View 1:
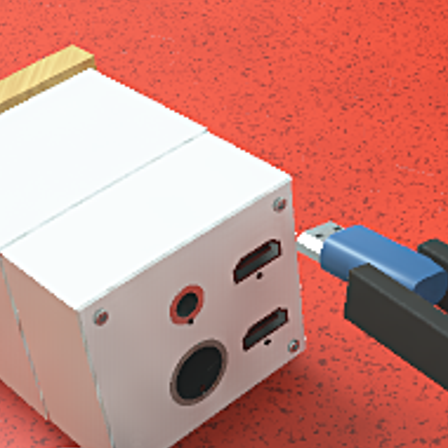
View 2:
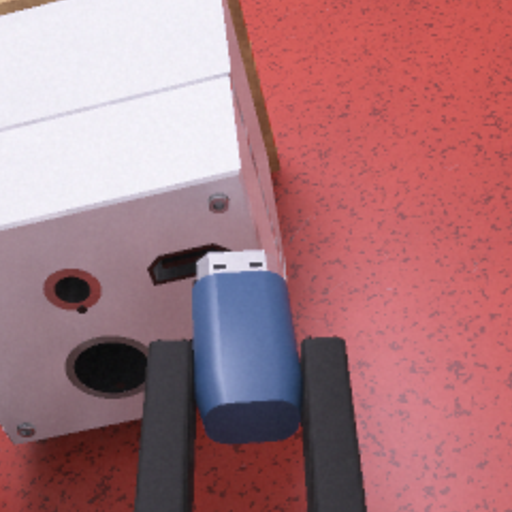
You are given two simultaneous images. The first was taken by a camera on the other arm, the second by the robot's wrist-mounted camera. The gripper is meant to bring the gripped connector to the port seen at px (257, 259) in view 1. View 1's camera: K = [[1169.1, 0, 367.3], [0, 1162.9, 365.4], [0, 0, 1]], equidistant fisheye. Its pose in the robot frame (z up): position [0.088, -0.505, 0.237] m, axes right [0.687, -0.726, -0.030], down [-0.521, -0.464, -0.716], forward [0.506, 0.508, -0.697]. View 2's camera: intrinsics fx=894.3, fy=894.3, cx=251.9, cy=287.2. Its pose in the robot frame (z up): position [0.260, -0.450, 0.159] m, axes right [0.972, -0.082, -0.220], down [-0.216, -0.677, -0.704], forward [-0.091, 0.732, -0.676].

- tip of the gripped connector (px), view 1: (315, 234)
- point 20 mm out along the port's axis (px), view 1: (311, 292)
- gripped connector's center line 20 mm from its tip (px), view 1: (373, 263)
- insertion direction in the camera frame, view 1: [-0.73, -0.46, 0.51]
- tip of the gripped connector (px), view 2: (236, 260)
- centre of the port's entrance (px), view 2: (190, 263)
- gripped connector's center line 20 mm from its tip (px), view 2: (244, 338)
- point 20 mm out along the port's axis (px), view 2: (193, 337)
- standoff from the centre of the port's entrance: 11.8 mm
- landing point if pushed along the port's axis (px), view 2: (232, 219)
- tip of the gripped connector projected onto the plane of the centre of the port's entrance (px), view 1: (283, 215)
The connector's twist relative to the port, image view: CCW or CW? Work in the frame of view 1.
CW
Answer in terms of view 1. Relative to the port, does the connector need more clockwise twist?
No.
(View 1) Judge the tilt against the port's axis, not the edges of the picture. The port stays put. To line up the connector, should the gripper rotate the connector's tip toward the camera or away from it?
Rotate the tip 2° toward the camera.
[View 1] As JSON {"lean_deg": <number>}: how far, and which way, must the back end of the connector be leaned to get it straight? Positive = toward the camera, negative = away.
{"lean_deg": -2}
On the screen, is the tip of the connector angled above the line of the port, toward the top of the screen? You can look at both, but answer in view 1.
No
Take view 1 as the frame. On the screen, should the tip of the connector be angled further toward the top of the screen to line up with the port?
Yes
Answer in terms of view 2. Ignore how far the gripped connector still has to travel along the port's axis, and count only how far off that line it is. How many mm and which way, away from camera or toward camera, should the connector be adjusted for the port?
10.0 mm away from the camera.
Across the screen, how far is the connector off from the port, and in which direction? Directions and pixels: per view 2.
8.5 mm to the right
